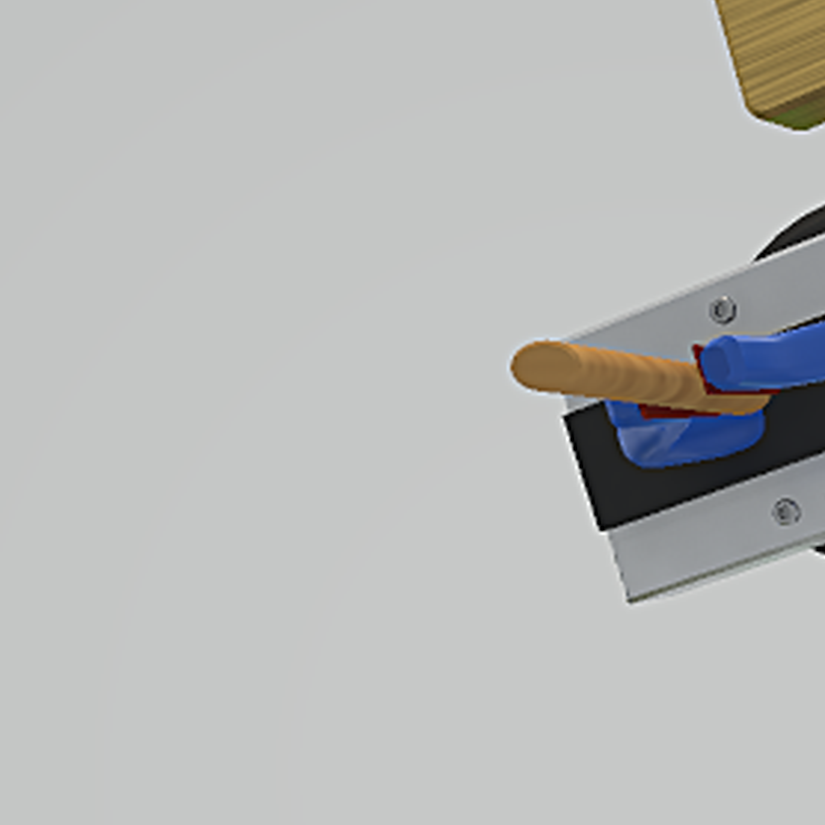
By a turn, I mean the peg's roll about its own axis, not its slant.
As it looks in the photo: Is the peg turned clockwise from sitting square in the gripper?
yes
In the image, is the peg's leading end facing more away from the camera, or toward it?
toward
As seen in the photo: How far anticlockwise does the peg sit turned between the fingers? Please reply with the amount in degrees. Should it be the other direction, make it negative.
-19
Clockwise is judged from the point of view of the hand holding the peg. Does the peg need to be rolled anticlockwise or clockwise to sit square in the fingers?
clockwise
